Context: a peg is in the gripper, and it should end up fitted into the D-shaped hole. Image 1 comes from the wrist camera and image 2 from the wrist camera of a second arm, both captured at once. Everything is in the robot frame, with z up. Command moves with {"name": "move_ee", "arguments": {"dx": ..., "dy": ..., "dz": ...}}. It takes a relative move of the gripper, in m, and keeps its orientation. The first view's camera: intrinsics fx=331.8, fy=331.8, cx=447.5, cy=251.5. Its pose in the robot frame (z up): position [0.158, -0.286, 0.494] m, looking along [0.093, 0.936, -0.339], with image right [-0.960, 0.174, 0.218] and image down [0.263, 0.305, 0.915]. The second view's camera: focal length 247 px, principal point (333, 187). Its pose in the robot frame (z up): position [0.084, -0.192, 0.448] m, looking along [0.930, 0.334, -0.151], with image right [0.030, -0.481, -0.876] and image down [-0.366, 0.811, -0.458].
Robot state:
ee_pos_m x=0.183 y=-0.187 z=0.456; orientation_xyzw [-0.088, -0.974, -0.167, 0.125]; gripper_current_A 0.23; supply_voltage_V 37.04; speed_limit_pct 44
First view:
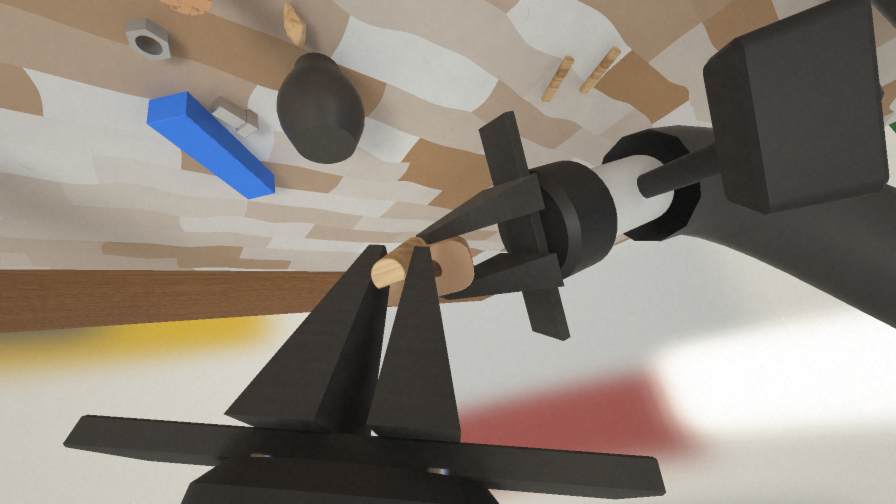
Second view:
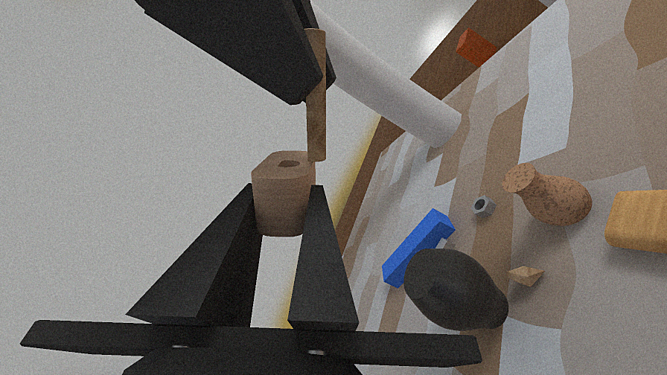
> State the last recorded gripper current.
0.23 A
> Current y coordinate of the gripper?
-0.187 m
